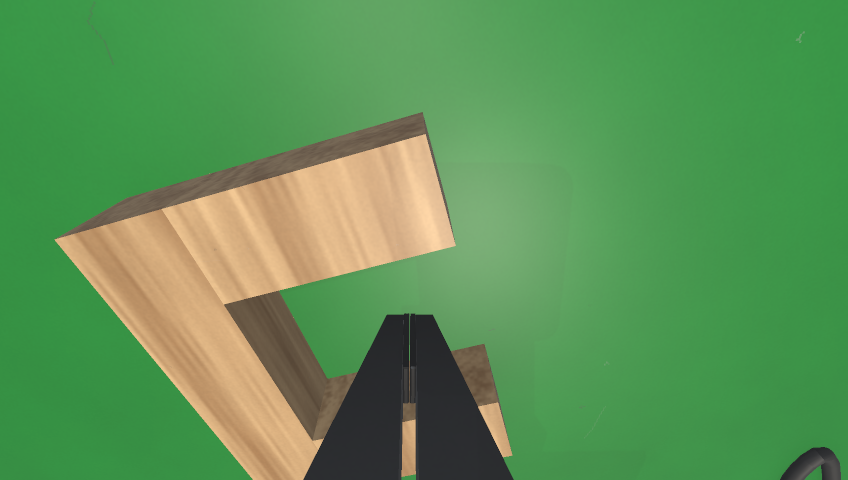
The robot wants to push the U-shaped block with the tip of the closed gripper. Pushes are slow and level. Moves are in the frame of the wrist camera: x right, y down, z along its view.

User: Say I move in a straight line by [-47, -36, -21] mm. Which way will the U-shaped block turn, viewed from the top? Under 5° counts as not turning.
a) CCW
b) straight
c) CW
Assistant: a

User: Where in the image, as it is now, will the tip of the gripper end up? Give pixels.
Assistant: [172, 174]

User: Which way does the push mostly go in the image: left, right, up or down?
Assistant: left
